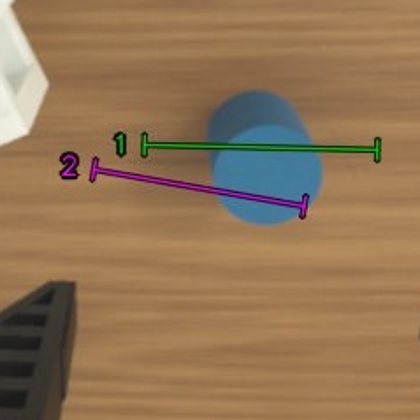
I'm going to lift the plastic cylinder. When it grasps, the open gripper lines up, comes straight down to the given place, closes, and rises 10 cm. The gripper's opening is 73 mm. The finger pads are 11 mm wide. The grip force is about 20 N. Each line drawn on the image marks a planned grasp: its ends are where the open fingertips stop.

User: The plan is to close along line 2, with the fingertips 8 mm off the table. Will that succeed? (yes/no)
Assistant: no
